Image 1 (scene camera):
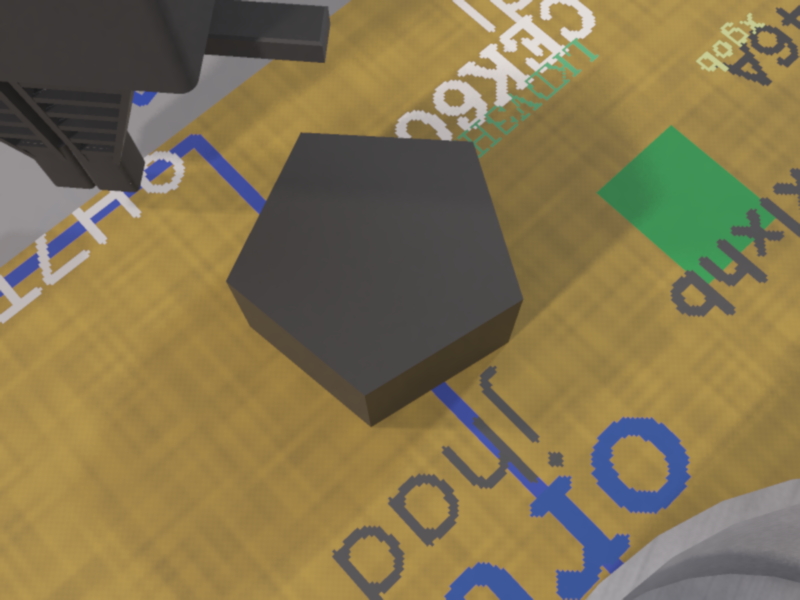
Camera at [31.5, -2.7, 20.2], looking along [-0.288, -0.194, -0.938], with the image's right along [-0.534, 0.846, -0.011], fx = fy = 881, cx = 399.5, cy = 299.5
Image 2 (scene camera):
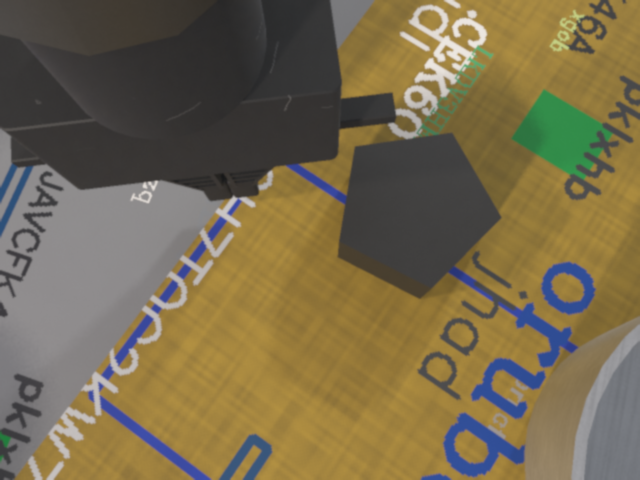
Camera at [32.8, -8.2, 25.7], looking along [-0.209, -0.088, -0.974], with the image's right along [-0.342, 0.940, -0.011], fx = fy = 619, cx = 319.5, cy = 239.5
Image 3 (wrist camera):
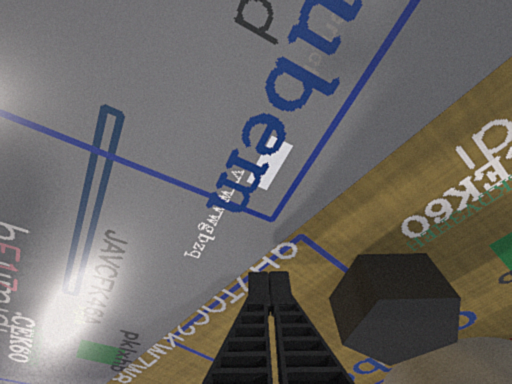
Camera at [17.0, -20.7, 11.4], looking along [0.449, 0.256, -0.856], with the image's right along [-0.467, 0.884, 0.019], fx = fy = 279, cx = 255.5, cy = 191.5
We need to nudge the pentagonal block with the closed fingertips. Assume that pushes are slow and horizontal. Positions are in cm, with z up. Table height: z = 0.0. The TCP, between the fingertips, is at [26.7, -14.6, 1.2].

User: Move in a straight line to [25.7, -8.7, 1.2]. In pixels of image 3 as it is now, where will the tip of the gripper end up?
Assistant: [367, 297]

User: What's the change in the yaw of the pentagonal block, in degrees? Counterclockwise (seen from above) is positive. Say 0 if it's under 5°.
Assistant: 0

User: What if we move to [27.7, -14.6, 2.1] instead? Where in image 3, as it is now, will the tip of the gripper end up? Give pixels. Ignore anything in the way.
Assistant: [259, 303]

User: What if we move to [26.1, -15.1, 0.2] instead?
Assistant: [264, 252]
